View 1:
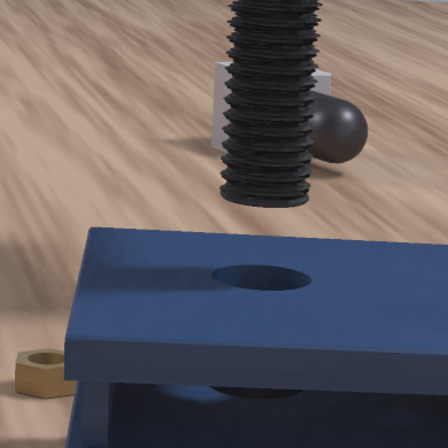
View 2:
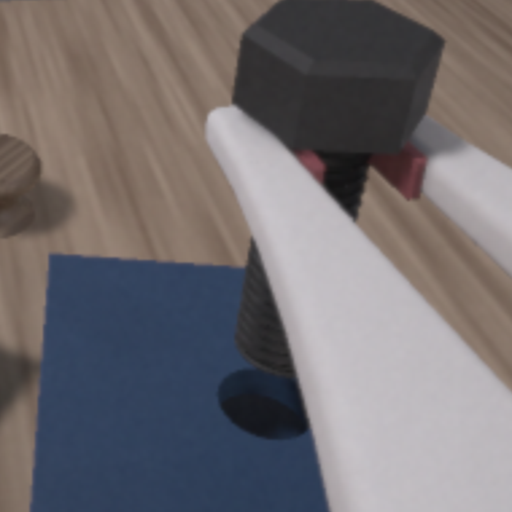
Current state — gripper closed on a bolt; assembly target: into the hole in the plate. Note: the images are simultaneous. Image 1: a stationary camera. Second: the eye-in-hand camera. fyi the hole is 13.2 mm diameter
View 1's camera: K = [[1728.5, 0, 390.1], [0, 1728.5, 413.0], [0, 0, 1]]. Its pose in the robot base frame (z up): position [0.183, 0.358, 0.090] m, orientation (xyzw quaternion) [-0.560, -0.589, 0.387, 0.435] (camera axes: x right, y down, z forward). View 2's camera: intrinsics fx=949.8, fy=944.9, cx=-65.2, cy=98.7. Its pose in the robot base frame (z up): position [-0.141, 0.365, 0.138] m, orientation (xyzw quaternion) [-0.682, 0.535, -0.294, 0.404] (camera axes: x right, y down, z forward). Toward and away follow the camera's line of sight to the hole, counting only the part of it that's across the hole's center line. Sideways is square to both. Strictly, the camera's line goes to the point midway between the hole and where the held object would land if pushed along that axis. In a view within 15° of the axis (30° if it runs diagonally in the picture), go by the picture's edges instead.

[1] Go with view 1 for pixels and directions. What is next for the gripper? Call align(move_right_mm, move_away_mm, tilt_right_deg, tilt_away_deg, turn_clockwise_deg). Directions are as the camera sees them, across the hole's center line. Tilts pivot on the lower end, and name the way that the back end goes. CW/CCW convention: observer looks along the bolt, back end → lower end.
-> align(0.2, 0.2, 0, 0, 0)
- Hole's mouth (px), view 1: (261, 277)
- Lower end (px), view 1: (264, 198)
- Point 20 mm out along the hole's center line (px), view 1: (270, 125)
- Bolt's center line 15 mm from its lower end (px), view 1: (271, 81)
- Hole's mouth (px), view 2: (265, 402)
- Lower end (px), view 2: (278, 347)
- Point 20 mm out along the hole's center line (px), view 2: (287, 295)
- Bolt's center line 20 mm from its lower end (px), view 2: (302, 231)
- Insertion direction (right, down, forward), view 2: [0.03, 0.86, 0.50]
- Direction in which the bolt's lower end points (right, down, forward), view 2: [0.03, 0.86, 0.50]
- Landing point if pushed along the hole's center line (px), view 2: (266, 401)
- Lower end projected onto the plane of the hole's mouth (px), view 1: (260, 277)
